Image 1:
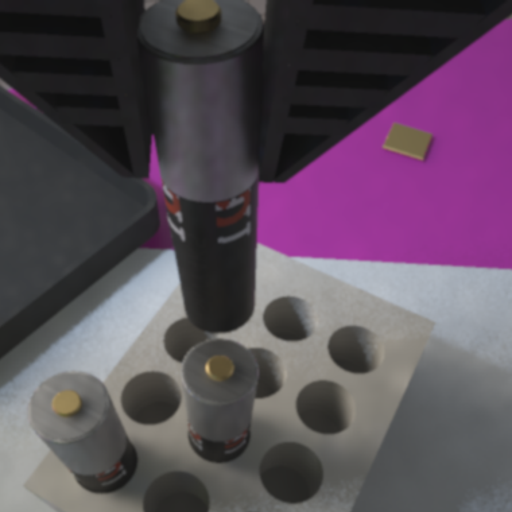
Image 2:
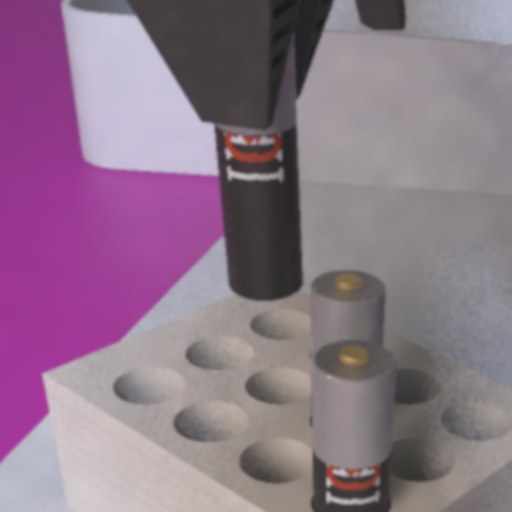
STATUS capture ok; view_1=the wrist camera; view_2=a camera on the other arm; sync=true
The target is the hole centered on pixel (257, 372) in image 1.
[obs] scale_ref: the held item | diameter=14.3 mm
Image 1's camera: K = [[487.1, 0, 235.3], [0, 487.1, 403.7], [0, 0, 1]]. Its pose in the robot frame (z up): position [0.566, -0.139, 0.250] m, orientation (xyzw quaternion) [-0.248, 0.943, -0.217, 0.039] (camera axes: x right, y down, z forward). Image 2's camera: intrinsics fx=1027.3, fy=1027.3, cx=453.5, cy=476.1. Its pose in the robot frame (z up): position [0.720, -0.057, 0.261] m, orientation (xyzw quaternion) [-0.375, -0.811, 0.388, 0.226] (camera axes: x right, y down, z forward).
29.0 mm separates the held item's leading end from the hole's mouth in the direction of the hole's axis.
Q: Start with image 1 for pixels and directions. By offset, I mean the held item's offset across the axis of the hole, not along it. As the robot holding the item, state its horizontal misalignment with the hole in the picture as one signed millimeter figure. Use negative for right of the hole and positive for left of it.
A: +10 mm
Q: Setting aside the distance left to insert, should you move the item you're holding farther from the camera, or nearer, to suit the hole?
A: Farther
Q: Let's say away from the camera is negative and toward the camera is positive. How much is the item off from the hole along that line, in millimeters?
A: +2 mm
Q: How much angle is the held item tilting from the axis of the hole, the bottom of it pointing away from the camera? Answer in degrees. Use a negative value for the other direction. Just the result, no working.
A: 0
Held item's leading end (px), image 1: (219, 305)
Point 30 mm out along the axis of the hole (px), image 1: (267, 299)
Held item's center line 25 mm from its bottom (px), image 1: (212, 205)
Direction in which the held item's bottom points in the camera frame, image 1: [0.02, 0.44, 0.90]
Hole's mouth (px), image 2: (280, 385)
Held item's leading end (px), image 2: (266, 284)
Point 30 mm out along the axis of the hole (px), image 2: (276, 258)
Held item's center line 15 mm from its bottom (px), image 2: (261, 211)
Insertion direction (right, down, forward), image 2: [-0.08, 0.80, 0.60]
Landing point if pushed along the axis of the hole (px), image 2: (270, 409)
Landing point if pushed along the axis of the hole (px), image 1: (219, 374)
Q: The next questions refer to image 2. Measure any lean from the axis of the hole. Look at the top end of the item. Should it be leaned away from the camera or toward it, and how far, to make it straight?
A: Away from the camera, 3 degrees
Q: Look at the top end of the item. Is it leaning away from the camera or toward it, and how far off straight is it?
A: Toward the camera, 3 degrees
